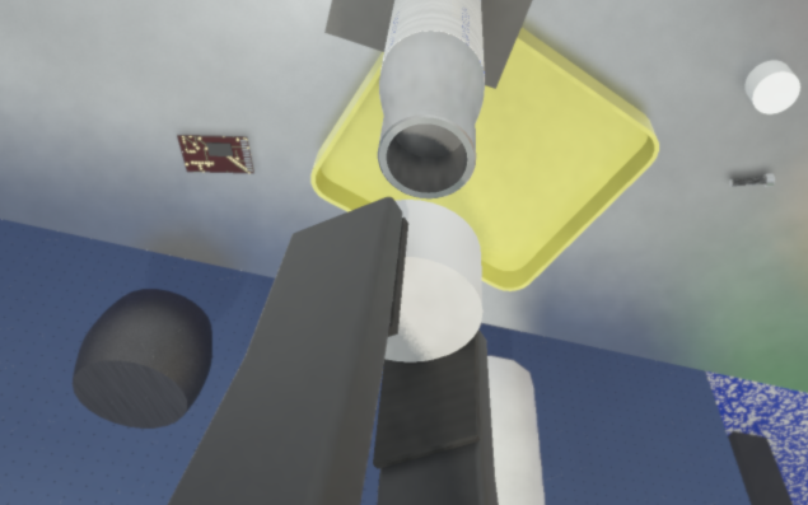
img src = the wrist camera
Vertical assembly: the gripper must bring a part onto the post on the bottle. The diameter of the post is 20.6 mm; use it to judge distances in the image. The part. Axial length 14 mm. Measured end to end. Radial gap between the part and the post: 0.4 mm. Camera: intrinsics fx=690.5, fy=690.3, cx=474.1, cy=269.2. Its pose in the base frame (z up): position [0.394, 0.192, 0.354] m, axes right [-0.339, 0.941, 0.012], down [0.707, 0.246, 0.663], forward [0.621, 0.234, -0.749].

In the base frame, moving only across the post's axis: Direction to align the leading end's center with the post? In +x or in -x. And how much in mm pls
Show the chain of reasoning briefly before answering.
Move right ≈ 1.5 mm, along [-0.23, 0.97, 0.00]
Move away from the camera ≈ -0.9 mm, along [0.97, 0.23, 0.00]
x: 1.5 × -0.23 + -0.9 × 0.97 = -1.2 mm
Answer: -x, 1.2 mm

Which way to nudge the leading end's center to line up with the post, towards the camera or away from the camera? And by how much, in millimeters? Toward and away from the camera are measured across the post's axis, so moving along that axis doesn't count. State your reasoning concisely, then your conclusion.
Leading end at (411,254), post at (426,159)
Gap along the axis ≈ 29.6 mm
Pushed straight on, it lands at (419,162)
Its miss has a component of 3.6 px away from the camera
Scale that way ≈ 4.07 px/mm
Offset = 3.6 / 4.07 = 0.9 mm
Answer: Towards, 0.9 mm

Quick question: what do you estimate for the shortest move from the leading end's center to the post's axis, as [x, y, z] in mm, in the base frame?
[-1.2, 1.2, 0.0]

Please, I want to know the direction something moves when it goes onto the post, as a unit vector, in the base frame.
[0.00, 0.00, -1.00]

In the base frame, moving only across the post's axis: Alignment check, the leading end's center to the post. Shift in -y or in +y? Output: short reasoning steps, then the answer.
Move right ≈ 1.5 mm, along [-0.23, 0.97, 0.00]
Move away from the camera ≈ -0.9 mm, along [0.97, 0.23, 0.00]
y: 1.5 × 0.97 + -0.9 × 0.23 = 1.2 mm
Answer: +y
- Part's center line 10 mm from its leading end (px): (408,294)
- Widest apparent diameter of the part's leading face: 139 px
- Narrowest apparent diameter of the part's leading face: 103 px
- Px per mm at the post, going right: 4.8
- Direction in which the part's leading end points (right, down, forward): [-0.01, -0.68, 0.73]
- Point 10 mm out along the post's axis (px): (424,187)
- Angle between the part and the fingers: 1 deg
